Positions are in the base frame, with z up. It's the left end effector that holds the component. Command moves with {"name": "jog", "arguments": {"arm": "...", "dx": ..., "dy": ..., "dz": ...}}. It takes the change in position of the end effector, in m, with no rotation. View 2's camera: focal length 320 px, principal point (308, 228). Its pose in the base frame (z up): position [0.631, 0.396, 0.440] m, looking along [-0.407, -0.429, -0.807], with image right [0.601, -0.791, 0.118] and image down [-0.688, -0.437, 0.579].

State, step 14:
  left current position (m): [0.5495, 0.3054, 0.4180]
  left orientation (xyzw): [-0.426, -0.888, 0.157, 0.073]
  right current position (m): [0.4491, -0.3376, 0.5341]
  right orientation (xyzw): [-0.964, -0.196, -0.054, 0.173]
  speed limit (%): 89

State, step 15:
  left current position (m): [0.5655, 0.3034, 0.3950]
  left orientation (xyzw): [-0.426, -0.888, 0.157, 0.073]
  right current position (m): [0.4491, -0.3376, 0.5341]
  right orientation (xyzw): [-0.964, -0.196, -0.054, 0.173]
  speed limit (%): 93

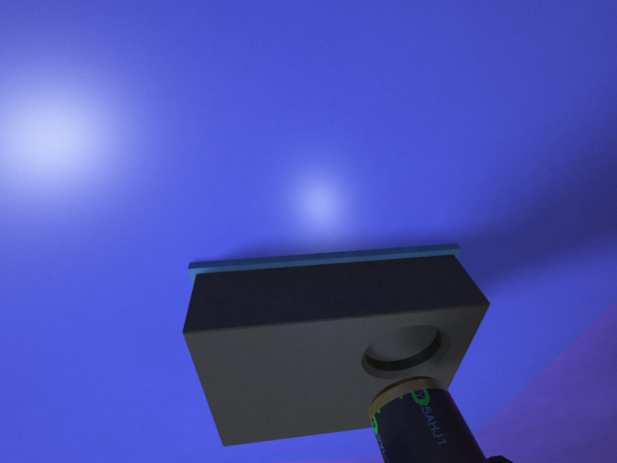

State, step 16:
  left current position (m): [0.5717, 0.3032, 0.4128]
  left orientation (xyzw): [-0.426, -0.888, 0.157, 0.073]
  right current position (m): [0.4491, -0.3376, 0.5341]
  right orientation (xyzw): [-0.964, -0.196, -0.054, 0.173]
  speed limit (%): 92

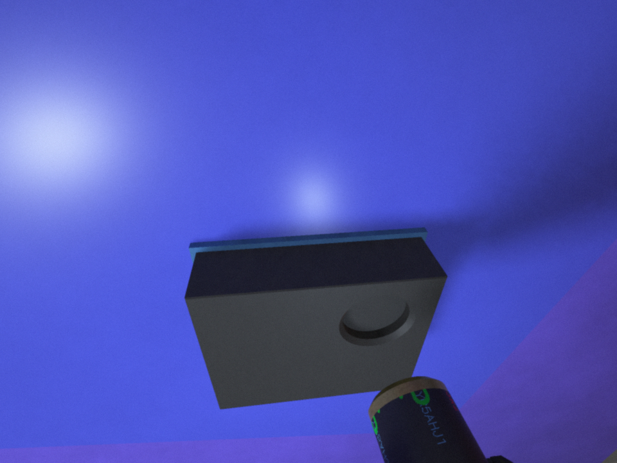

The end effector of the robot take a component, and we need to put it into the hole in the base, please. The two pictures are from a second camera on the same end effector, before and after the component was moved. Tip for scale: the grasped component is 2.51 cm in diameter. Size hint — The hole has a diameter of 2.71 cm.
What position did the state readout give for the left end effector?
[0.5717, 0.3032, 0.4128]

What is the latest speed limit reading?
92%

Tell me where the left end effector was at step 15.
[0.5655, 0.3034, 0.3950]

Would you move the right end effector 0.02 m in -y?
{"name": "jog", "arguments": {"arm": "right", "dx": 0.0000, "dy": -0.0200, "dz": 0.0000}}

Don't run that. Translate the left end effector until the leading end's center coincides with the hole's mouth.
{"name": "jog", "arguments": {"arm": "left", "dx": -0.0018, "dy": -0.0026, "dz": -0.0303}}
